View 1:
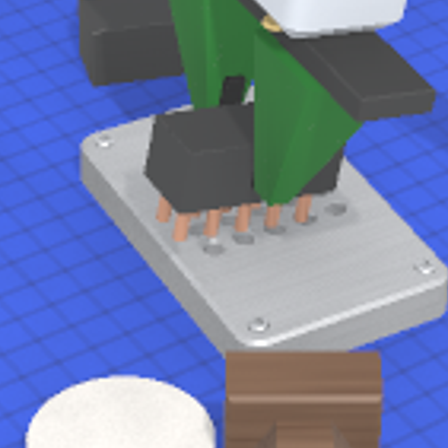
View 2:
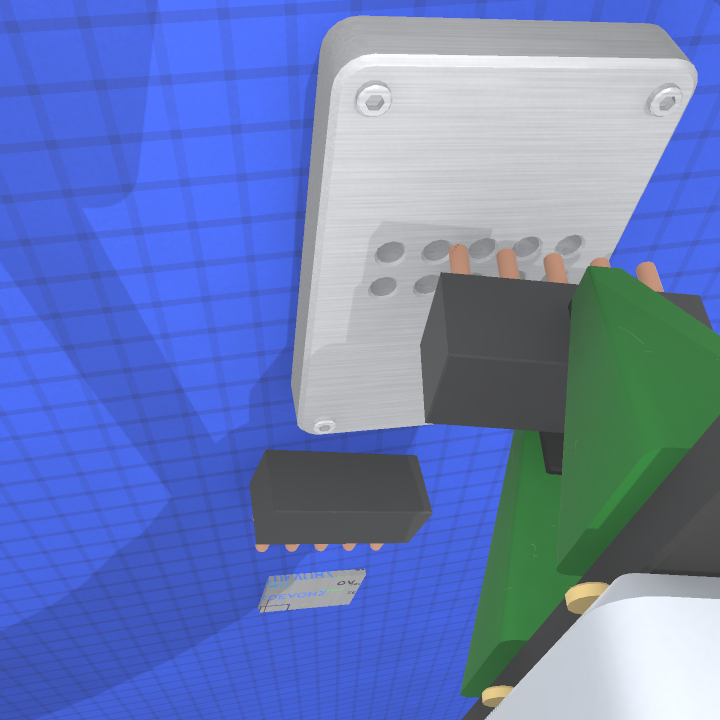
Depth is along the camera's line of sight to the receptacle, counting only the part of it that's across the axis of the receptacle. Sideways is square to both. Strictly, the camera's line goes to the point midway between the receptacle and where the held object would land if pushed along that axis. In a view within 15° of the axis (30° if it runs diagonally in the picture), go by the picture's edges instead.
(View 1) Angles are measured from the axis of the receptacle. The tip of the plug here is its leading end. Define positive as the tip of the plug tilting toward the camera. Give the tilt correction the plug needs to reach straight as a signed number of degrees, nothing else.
-6
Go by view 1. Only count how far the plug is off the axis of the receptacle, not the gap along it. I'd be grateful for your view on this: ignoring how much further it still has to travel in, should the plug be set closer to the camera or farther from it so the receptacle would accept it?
farther
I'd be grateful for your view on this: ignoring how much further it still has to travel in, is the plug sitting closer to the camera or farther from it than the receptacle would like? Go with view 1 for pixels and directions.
closer
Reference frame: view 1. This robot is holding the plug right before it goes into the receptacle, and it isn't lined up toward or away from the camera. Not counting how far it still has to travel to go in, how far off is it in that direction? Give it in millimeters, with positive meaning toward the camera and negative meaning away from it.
+6.8 mm
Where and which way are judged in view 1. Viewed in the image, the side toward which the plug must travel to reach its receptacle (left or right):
Right
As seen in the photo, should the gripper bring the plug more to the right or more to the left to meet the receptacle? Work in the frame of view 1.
It should bring it more to the right.
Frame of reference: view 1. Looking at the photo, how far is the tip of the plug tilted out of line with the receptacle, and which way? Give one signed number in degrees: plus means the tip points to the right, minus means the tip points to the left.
-9°
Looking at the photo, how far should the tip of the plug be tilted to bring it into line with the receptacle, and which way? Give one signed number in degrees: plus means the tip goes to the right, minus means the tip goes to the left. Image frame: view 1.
9°
